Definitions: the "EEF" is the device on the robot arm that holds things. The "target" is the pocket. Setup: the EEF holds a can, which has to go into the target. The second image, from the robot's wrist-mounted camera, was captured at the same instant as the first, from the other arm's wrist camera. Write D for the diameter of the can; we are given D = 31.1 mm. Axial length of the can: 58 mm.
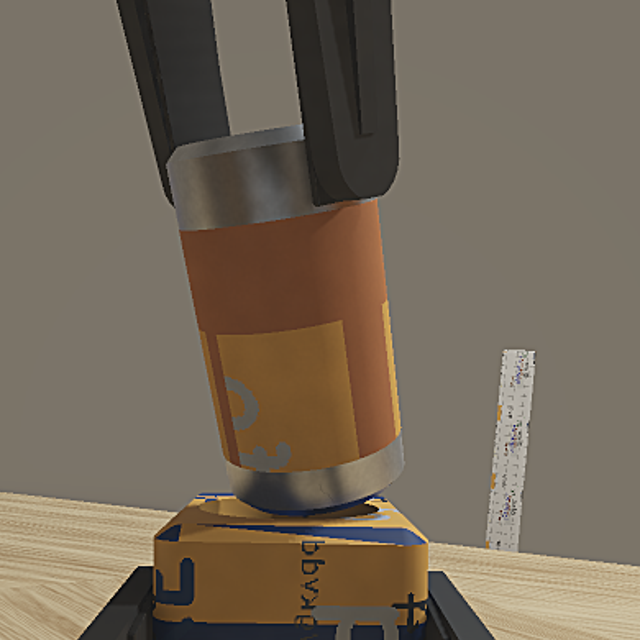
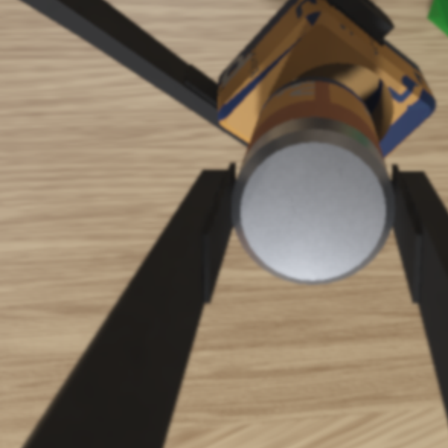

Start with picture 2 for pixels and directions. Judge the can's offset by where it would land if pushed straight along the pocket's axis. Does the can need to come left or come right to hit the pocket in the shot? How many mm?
Right, 6.3 mm
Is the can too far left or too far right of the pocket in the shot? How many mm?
Left, 6.3 mm
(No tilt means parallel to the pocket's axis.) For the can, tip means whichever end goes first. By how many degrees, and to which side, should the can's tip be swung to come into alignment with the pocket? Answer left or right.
2.7 degrees, left
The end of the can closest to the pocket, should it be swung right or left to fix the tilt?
It should be swung left.
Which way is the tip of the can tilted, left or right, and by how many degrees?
Right, 2.7 degrees
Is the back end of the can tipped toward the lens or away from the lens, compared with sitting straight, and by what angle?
Toward the lens, 20.1°
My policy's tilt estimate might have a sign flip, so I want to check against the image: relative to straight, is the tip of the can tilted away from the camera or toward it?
The tip is tilted away from the camera.
